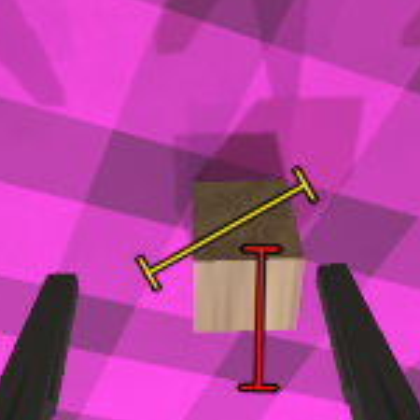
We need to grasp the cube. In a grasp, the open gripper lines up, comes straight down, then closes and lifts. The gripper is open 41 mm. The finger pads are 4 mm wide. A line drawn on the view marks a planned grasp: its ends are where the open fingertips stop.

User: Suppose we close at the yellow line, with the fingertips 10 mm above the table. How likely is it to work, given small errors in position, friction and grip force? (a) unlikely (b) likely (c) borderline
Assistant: a
